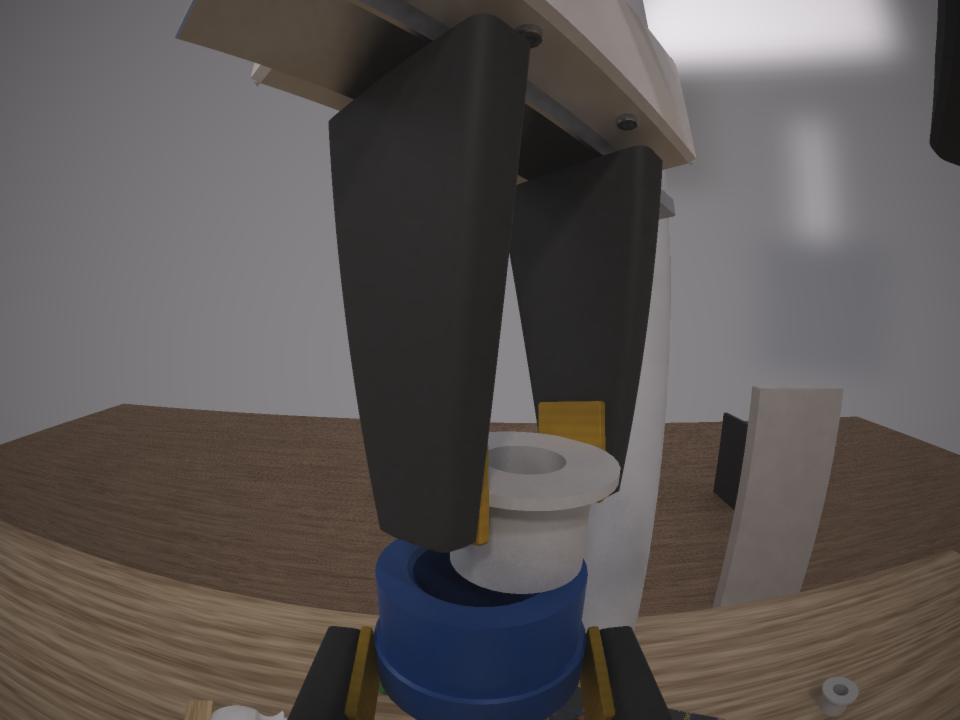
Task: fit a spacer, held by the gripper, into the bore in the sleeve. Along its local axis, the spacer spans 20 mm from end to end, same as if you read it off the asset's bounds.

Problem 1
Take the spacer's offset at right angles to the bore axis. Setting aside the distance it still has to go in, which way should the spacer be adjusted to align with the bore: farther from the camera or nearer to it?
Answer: Nearer

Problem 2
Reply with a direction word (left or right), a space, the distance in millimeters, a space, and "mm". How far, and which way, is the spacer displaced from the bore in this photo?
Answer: right 6.4 mm

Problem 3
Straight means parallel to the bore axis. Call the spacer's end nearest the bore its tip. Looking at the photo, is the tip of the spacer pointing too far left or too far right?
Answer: It's pointing too far left.

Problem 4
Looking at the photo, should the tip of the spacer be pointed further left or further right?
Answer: It should be pointed further right.

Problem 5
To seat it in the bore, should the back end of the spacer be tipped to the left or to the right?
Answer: left
